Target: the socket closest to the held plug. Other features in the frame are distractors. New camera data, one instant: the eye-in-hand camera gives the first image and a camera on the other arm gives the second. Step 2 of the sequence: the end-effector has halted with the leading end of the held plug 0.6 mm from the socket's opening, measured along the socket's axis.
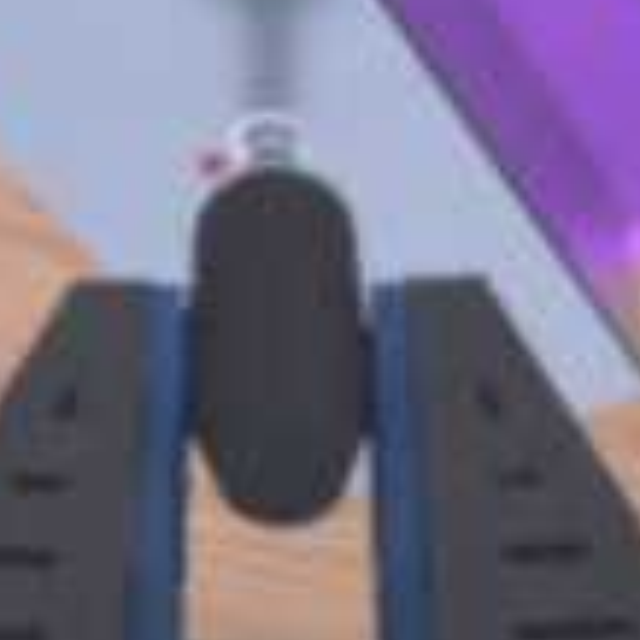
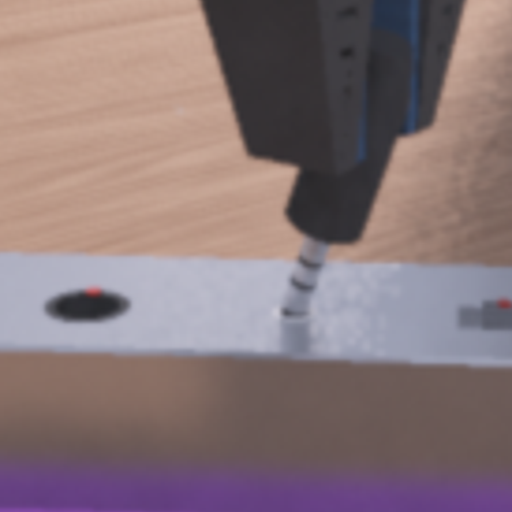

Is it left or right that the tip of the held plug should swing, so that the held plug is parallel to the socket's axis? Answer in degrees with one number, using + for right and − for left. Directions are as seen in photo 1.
1
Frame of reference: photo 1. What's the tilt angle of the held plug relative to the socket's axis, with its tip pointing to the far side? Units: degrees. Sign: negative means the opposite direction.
19
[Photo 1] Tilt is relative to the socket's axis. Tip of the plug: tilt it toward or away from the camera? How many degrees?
Toward, 19°
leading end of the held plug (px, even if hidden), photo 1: (271, 146)
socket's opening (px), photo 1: (270, 140)
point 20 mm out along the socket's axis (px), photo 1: (270, 359)
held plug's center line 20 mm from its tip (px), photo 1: (276, 285)
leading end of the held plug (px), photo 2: (294, 308)
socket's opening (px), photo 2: (294, 312)
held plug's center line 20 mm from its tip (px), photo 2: (337, 182)
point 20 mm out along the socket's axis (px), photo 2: (294, 167)
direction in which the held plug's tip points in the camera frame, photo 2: [-0.28, 0.78, 0.56]
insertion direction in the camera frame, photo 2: [0.00, 0.91, 0.41]
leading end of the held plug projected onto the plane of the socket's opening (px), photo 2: (294, 312)
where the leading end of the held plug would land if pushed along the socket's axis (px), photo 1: (271, 141)
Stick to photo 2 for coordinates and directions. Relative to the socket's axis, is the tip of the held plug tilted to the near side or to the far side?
far side
